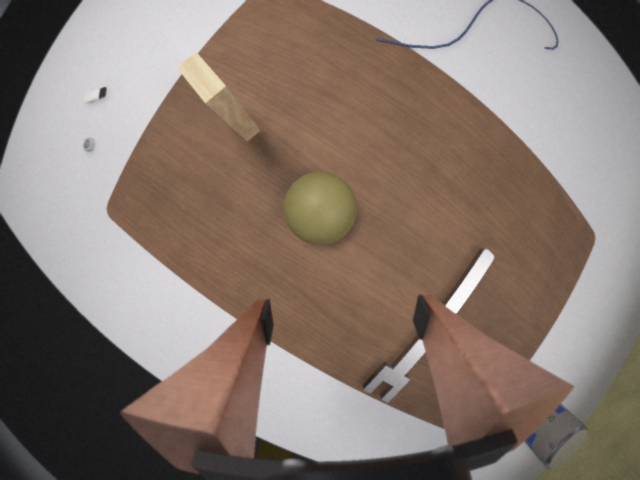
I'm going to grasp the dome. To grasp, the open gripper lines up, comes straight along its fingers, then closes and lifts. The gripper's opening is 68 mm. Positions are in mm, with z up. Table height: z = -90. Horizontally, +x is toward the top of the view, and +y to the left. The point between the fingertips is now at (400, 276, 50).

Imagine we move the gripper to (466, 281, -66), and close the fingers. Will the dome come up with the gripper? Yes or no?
No

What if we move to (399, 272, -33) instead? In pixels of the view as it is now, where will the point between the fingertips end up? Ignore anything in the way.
(340, 273)

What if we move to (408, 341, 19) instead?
(227, 277)
